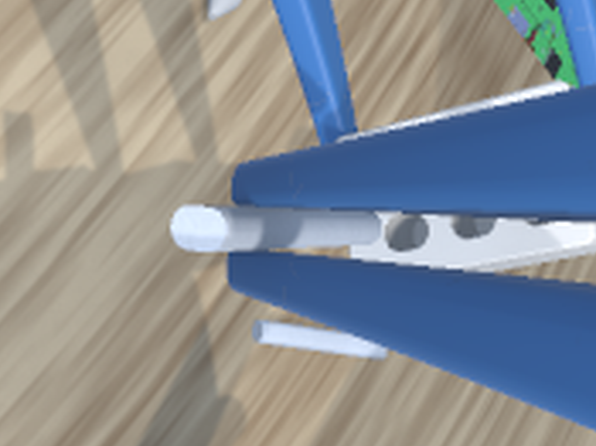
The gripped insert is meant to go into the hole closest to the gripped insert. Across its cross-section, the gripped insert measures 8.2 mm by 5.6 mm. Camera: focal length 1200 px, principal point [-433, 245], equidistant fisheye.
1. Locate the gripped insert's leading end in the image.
[360, 227]
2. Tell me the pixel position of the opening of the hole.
[405, 231]
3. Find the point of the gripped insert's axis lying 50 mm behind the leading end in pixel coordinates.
[238, 228]
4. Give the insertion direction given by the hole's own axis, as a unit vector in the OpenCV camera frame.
[0.87, 0.01, 0.50]
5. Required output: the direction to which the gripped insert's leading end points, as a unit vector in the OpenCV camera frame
[0.85, -0.02, 0.53]
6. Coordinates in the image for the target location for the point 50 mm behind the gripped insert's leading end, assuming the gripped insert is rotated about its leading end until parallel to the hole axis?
[225, 218]
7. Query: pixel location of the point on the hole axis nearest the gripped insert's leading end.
[358, 228]
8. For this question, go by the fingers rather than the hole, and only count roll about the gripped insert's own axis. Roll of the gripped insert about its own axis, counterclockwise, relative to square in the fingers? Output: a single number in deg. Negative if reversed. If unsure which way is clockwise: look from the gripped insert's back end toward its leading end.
-3
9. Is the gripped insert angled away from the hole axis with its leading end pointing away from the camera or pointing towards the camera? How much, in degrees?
Away, 2°
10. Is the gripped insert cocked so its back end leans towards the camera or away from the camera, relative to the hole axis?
Towards
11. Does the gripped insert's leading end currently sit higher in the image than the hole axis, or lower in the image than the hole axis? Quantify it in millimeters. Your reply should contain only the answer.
0 mm
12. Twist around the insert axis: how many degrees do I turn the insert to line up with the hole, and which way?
16°, counterclockwise
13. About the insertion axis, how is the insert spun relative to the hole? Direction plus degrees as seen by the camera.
CW 16°
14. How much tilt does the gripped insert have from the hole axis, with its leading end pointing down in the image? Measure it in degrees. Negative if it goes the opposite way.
-1
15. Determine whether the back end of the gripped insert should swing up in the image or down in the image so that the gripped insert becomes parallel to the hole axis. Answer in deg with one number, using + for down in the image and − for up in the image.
-1
